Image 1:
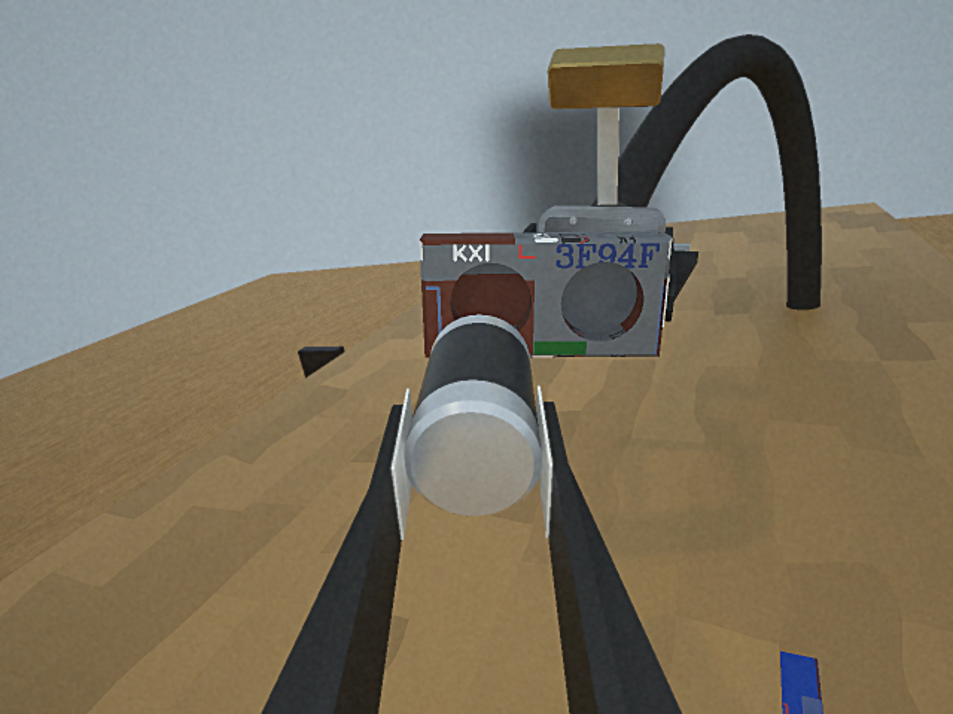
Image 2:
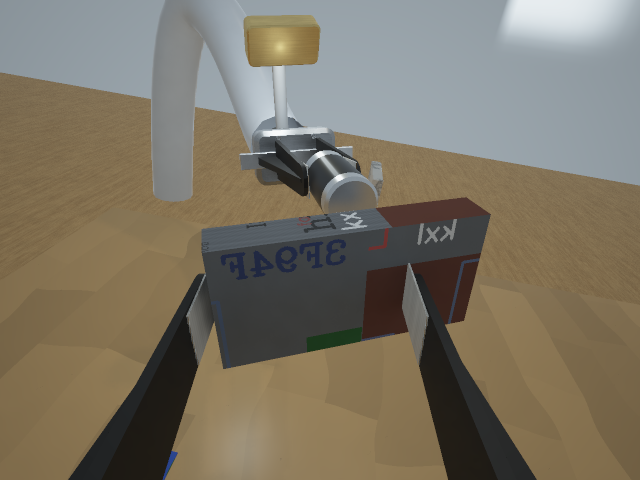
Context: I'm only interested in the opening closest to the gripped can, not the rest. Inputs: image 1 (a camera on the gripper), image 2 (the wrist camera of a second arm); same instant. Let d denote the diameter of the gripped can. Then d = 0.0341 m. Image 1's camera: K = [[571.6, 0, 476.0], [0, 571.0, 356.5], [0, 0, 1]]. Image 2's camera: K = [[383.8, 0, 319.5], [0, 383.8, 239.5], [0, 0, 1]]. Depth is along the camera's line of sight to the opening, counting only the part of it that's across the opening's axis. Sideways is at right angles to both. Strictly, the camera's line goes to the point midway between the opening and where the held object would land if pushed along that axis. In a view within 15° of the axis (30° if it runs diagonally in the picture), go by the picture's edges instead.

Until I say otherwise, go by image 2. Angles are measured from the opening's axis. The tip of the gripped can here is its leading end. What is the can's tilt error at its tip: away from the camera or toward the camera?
The tip is off by 3° toward the camera.

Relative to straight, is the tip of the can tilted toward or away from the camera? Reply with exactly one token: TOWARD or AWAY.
TOWARD

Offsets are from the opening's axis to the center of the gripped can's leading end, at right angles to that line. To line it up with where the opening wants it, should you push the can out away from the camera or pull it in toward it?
Pull in

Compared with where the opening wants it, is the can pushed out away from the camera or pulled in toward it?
Pushed out

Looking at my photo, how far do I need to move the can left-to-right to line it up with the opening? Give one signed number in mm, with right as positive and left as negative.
-2.0 mm

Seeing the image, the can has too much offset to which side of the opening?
The right

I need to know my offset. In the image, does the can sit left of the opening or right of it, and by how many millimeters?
Right of it, 2.0 mm
